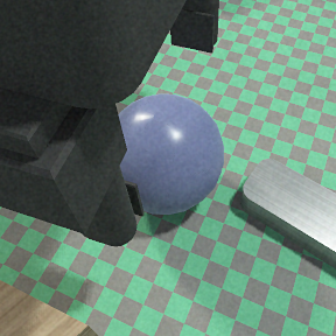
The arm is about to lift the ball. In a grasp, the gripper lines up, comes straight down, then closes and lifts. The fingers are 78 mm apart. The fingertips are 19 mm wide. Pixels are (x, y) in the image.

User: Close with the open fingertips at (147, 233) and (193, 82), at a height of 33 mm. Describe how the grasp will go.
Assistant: It's held firmly, and lifts cleanly.
